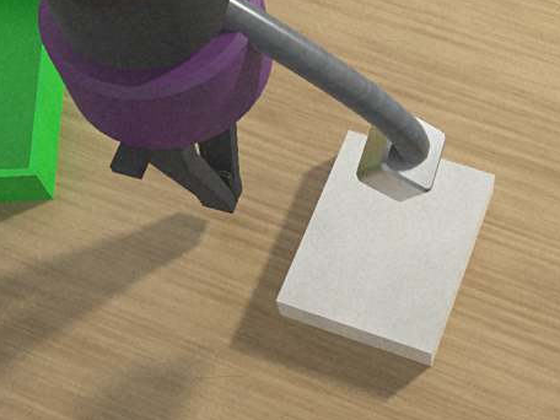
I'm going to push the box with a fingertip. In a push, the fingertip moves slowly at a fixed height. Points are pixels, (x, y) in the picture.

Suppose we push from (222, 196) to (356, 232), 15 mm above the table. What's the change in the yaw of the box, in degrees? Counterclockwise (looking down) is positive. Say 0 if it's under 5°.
0
